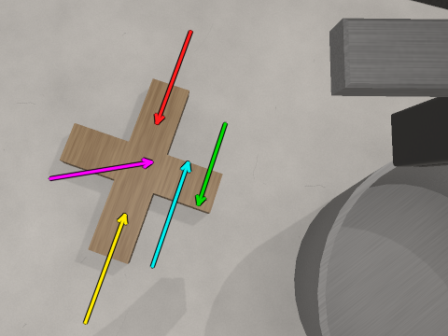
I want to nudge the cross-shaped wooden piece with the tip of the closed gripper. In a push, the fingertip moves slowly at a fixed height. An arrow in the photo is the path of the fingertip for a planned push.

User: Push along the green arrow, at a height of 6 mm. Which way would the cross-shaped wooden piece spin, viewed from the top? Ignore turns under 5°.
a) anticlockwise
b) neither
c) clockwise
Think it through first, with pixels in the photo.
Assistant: The push goes from [225, 123] to [198, 204].
In the photo, it goes mostly down.
The center of mass is at [141, 168].
The push's line passes right of the center of mass.
Pushing down, right of the center of mass, turns it clockwise.
Answer: c
